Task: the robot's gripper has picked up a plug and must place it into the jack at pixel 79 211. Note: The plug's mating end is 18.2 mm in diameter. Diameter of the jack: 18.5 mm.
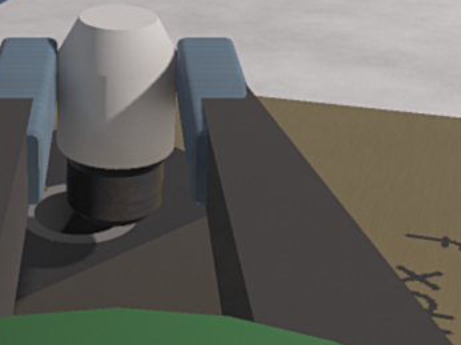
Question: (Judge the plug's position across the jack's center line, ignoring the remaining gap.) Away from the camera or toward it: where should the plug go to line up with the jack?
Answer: Away from it
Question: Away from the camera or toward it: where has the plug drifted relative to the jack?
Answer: Toward it
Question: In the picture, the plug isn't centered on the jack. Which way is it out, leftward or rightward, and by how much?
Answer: Rightward, 6.8 mm
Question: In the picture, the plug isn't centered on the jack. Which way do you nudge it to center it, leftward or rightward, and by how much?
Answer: Leftward, 6.8 mm
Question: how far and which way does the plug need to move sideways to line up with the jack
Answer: 6.8 mm left
